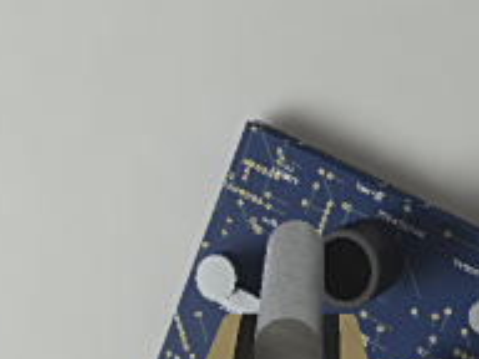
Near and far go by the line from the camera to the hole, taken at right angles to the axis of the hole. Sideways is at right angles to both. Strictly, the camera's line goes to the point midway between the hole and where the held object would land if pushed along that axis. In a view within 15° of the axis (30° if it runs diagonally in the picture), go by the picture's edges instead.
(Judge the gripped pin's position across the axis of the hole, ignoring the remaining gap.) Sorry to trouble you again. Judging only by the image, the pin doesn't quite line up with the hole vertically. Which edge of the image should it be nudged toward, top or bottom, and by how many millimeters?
Bottom, 5.6 mm
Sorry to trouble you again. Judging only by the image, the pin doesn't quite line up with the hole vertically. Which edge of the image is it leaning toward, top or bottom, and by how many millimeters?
Top, 5.6 mm
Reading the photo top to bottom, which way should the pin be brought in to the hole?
Toward the bottom
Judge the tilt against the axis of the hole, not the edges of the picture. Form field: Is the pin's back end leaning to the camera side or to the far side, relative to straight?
The back end leans 12° to the camera side.
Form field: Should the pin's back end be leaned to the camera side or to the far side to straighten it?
The back end should be leaned 12° to the far side.
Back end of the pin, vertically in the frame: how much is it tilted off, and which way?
20°, down
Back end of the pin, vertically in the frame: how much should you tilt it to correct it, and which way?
20°, up
